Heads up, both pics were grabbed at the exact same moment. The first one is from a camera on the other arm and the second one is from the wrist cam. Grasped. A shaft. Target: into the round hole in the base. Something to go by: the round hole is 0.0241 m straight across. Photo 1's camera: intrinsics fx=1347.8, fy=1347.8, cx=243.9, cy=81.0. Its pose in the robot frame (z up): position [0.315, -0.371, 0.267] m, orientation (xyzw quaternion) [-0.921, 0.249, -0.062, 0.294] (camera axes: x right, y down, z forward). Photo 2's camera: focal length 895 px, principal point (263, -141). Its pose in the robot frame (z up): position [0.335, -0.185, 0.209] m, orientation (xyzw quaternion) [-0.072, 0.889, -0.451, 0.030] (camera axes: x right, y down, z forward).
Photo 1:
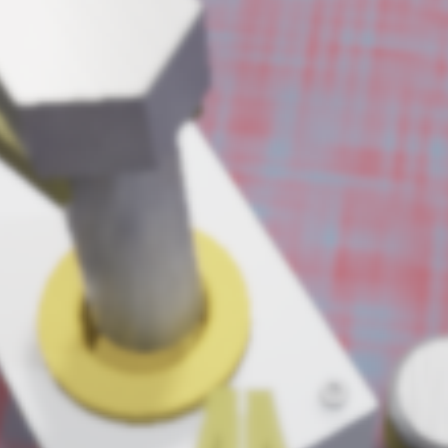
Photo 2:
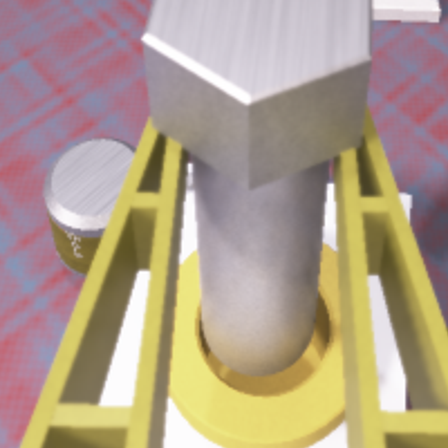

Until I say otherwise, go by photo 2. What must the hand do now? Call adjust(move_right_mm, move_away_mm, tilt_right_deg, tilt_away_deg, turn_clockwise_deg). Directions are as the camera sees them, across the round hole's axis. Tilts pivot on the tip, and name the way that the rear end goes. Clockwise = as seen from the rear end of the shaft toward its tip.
adjust(1.2, 0.1, 0, 1, 0)
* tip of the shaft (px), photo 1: (147, 300)
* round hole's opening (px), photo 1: (143, 310)
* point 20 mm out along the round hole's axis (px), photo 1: (132, 259)
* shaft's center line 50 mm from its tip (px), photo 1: (113, 149)
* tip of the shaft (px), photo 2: (258, 315)
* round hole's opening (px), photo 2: (264, 322)
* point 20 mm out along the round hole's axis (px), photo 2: (266, 263)
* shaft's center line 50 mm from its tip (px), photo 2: (260, 151)
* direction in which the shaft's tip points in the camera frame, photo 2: [-0.01, 0.79, 0.61]
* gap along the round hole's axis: 2.3 mm
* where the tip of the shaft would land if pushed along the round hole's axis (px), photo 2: (258, 322)
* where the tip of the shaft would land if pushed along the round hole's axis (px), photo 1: (148, 306)
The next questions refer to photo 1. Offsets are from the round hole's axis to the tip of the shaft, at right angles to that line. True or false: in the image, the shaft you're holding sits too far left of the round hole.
False
